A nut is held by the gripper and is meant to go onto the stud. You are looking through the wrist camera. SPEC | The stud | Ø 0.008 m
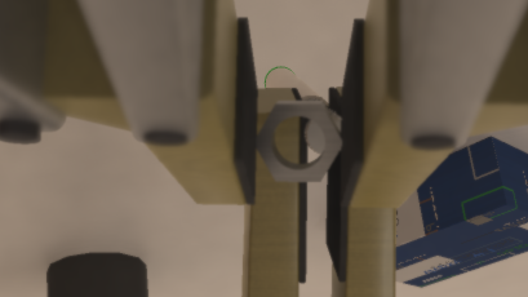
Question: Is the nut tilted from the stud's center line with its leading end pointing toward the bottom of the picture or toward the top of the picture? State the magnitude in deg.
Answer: 2 deg down
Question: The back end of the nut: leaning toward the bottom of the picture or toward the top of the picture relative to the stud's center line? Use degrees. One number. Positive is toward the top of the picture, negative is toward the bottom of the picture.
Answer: 2
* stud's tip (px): [326, 134]
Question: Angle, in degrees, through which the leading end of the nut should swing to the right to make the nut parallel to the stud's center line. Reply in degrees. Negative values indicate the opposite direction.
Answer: -9
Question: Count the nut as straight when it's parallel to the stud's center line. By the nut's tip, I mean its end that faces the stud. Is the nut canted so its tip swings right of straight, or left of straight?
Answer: Right
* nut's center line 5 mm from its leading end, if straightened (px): [303, 142]
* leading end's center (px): [300, 138]
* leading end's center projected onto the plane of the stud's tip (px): [295, 130]
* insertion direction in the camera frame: [-0.07, -0.20, 0.98]
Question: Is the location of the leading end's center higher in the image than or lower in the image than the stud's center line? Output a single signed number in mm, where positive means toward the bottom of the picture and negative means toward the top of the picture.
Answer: -0.8
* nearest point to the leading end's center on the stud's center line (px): [333, 142]
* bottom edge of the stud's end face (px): [326, 155]
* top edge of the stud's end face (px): [327, 113]
